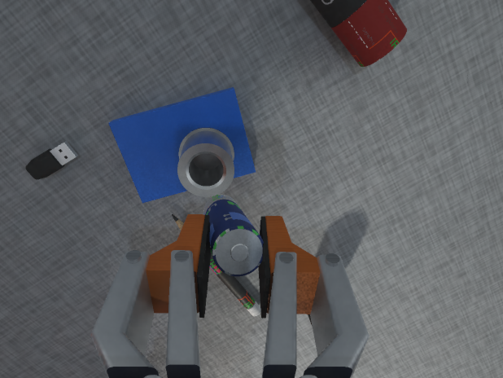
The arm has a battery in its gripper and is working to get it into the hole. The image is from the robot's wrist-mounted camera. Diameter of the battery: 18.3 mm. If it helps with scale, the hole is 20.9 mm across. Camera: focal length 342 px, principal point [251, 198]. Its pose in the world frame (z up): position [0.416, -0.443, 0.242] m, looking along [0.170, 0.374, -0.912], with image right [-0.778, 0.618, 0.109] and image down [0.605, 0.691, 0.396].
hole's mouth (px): [206, 171]
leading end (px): [220, 211]
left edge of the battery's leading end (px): [203, 211]
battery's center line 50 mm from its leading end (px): [233, 239]
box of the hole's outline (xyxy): [188, 154, 223, 187]
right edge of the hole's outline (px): [223, 170]
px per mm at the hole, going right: 1.7
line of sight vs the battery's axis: 14°
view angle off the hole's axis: 19°
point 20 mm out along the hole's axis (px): [205, 182]
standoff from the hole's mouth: 32 mm
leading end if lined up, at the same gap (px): [205, 191]
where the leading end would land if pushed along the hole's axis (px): [219, 188]
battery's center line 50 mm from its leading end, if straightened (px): [224, 265]

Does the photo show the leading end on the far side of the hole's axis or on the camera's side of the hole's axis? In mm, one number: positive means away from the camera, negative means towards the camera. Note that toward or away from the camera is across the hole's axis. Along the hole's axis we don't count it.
11

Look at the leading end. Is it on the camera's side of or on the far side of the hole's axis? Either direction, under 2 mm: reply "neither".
far side

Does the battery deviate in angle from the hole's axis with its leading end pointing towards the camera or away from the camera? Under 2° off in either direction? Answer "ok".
away

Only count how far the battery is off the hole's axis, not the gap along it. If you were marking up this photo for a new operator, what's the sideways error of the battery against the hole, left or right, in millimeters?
Right, 8 mm

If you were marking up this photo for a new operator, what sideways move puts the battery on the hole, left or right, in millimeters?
Left, 8 mm

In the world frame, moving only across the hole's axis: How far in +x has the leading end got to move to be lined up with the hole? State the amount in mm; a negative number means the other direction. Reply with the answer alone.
-1

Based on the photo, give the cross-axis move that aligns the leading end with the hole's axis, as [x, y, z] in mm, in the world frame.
[-1.4, -13.7, 0.0]

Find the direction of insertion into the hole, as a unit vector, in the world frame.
[0.00, 0.00, -1.00]

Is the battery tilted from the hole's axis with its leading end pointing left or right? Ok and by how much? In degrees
left, 4°

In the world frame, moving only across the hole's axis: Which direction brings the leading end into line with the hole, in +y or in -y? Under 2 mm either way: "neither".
-y
